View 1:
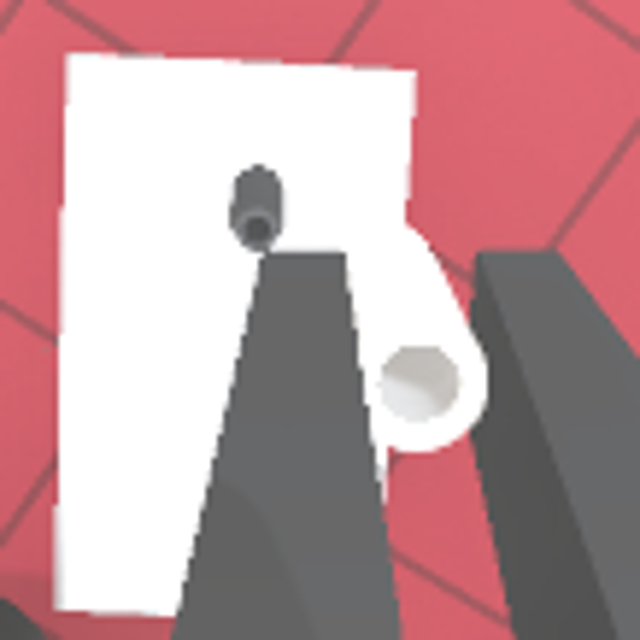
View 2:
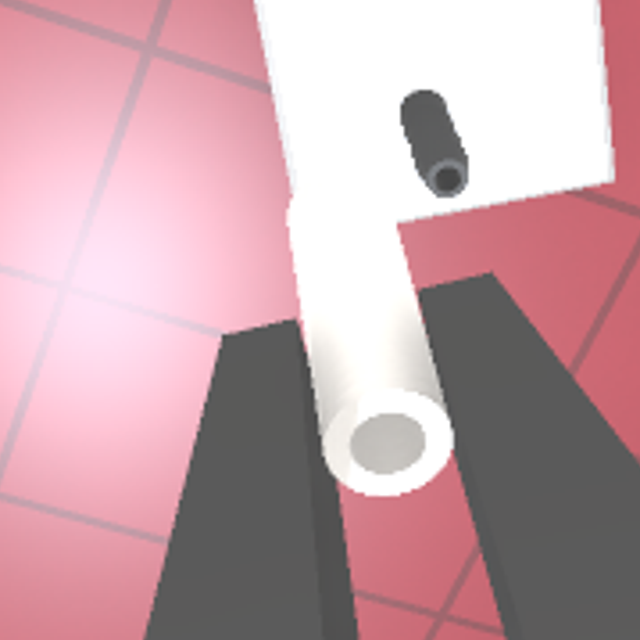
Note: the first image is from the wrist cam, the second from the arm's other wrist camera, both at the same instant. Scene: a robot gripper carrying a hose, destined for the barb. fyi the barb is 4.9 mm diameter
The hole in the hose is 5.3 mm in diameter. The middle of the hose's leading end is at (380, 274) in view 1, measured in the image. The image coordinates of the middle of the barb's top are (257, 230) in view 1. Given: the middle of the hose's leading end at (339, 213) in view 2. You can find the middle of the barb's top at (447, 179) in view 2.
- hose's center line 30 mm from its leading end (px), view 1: (414, 372)
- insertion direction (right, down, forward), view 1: [0.00, -0.24, 0.97]
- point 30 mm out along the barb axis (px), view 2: (512, 351)
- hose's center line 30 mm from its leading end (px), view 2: (382, 420)
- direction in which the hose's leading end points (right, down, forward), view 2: [-0.04, -0.52, 0.85]
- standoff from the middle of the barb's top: 5.9 mm
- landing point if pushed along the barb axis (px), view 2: (332, 184)
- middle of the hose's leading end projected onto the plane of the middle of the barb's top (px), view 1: (375, 256)
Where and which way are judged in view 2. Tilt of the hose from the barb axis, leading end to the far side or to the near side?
near side
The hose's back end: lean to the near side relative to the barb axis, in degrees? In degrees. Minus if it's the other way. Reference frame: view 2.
-3
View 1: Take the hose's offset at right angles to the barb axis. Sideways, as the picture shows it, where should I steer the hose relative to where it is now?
Further left
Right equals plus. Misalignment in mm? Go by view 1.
10.0 mm
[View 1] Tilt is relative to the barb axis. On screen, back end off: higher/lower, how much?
Higher, 3°
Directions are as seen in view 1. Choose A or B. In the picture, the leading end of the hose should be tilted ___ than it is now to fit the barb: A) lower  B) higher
B
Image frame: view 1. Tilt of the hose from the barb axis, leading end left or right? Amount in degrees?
0°
